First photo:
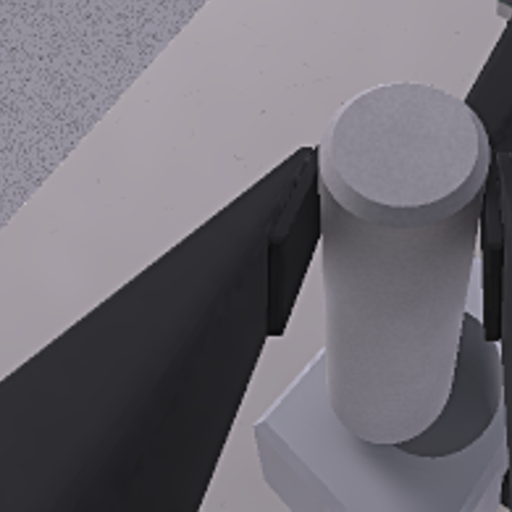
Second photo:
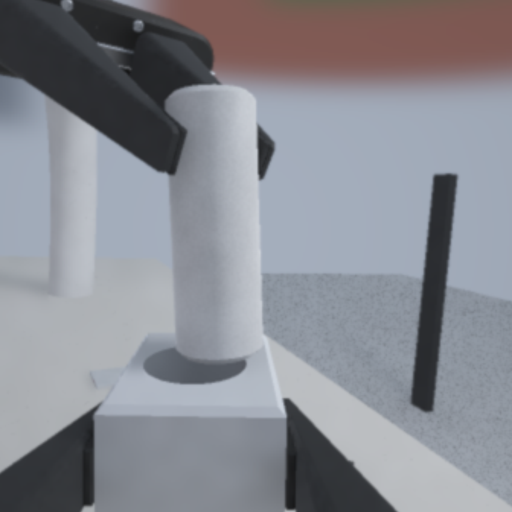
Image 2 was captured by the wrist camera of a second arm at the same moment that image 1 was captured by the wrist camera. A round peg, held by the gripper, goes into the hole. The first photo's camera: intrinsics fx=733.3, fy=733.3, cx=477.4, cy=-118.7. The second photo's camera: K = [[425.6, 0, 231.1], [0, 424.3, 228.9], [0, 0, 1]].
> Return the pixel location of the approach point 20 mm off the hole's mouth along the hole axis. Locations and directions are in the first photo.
(436, 324)

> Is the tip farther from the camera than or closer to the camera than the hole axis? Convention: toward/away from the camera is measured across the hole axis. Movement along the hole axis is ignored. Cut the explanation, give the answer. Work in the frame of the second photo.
Farther

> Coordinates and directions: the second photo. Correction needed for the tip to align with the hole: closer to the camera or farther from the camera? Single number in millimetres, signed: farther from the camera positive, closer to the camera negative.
-6

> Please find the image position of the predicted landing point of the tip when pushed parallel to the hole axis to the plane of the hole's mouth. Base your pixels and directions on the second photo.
(219, 355)

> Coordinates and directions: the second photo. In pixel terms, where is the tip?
(219, 350)

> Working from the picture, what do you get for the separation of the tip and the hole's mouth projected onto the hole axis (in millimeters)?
2 mm

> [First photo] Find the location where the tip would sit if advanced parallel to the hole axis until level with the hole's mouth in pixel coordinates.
(390, 377)

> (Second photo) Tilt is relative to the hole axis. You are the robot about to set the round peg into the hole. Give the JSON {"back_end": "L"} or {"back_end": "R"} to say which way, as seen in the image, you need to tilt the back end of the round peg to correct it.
{"back_end": "R"}

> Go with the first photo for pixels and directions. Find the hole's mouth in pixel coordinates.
(433, 374)

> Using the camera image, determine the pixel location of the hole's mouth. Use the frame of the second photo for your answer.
(195, 362)

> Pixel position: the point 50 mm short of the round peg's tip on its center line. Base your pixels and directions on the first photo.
(399, 239)

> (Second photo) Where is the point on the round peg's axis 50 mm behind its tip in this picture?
(213, 186)

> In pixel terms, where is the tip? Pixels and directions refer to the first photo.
(390, 373)
